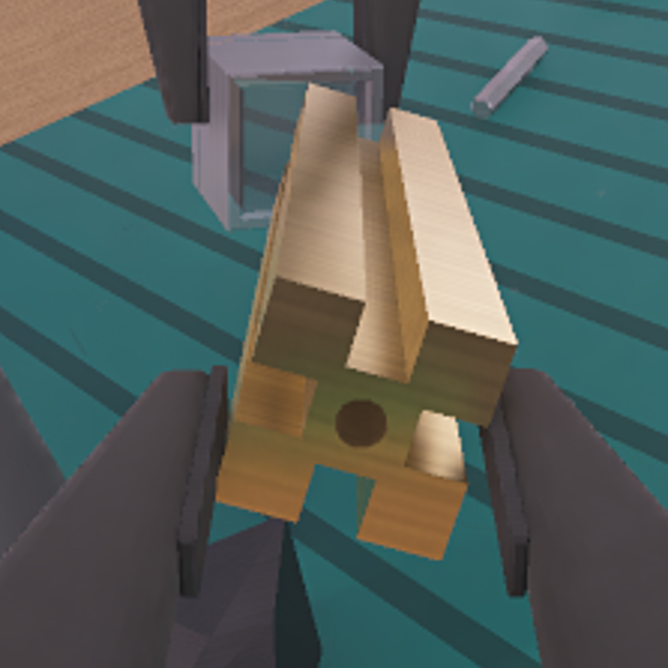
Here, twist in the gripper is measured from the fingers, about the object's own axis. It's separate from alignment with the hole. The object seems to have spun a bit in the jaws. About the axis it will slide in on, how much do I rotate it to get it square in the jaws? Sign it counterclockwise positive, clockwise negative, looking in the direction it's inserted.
16.8°

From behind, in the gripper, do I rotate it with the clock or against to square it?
against

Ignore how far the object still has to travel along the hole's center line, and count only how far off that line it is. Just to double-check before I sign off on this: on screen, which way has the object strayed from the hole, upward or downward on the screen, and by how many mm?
Upward, 2.5 mm

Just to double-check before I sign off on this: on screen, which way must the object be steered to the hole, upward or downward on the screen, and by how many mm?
Downward, 2.5 mm

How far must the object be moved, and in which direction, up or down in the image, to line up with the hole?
2.5 mm down

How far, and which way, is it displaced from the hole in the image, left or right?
2.5 mm right

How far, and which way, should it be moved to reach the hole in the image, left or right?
2.5 mm left

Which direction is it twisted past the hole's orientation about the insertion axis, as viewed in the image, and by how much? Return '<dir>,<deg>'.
clockwise,15.8

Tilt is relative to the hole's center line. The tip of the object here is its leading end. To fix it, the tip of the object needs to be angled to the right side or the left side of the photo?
It needs to be angled to the left side.

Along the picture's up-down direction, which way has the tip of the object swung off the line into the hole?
Downward

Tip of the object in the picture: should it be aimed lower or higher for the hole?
higher
